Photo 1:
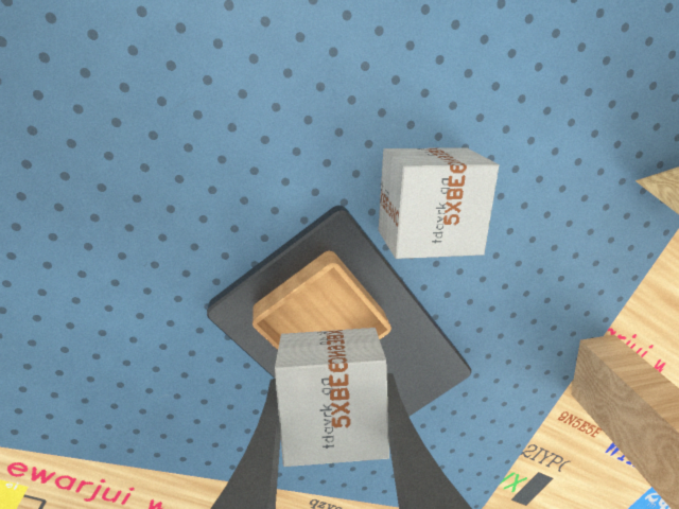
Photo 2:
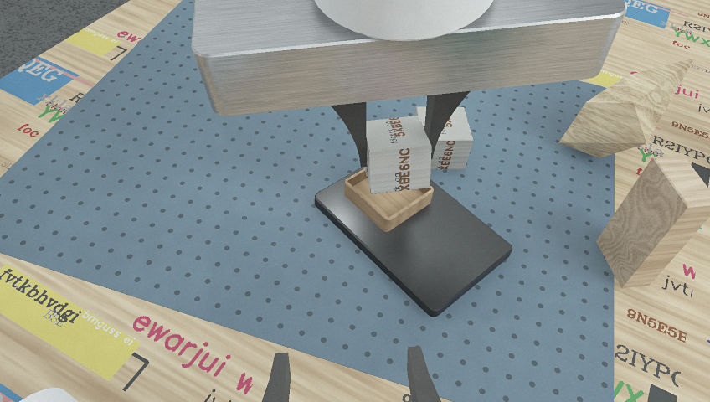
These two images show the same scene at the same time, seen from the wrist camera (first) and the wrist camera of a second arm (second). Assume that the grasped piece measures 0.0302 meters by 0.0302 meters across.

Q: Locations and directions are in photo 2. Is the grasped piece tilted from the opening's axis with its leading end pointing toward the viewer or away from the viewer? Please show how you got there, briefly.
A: If it were straight, the grasped piece would be seen about 44° from end-on
It's seen about 55° from end-on
Its back end leans 55 - 44 = 11° away from the viewer, so its leading end points toward the viewer
So: toward
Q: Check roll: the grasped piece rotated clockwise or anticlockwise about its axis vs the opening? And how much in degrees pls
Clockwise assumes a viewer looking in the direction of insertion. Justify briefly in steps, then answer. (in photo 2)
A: Across its leading end, its midline runs from (367, 177) to (422, 171)
Matched to the opening, that would run from (374, 186) to (414, 163)
So it's rolled about 35° clockwise
So: clockwise, 35 degrees
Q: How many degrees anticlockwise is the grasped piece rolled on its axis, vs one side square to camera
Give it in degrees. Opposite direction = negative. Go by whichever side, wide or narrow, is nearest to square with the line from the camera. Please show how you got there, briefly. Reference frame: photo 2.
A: Across its leading end, its midline runs from (367, 177) to (422, 171)
Square to the camera, that would run from (367, 175) to (423, 174)
So it's rolled about 10° anticlockwise
So: +10
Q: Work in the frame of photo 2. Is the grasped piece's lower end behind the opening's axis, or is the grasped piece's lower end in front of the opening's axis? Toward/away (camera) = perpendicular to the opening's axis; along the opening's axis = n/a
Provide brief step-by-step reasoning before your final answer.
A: Photo 2: leading end at (395, 174), opening at (389, 185)
Photo 1: leading end at (330, 373), opening at (323, 326)
Let g be the gap along the axis, d the offset away from photo 2's camera, and s the offset to the right in photo 2
s ≈ 2.1 mm
In photo 2 it looks 5.8 mm out along the axis: 0.68 g + 0.73 d = 5.8
In photo 1 it looks 15.2 mm out along the axis: 0.56 g - 0.75 d + 0.34 s = 15.2
Solving: g = 16.2 mm, d = -7.2 mm
So: in front
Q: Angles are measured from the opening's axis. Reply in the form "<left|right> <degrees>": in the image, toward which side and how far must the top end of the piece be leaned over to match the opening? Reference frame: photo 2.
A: right 9
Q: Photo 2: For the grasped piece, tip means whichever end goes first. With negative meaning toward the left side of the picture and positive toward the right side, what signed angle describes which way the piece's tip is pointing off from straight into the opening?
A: +9°
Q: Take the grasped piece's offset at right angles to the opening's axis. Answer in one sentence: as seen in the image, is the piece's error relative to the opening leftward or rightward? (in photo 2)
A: Its error is rightward.
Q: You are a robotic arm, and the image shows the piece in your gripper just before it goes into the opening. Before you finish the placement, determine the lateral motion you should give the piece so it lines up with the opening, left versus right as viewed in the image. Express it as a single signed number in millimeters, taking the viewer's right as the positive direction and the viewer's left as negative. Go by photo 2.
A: -2.1 mm
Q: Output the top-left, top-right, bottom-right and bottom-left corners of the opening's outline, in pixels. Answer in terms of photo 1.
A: (256, 323), (333, 267), (387, 329), (315, 380)
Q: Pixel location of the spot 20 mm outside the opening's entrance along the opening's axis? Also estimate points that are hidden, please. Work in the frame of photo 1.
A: (331, 362)
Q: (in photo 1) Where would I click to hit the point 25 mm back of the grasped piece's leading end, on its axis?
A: (333, 414)
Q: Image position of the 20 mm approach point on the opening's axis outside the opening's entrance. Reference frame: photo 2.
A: (393, 159)
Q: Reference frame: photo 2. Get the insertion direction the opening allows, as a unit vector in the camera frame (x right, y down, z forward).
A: [-0.07, 0.65, 0.76]
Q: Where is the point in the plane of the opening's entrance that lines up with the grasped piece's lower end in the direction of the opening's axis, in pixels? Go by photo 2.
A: (391, 195)
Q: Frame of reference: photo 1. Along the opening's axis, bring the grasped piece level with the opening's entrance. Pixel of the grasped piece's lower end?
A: (324, 344)
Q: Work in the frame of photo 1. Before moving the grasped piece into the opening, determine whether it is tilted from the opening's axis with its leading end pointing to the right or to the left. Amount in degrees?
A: right, 4 degrees
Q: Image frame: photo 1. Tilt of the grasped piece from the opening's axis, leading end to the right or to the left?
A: right
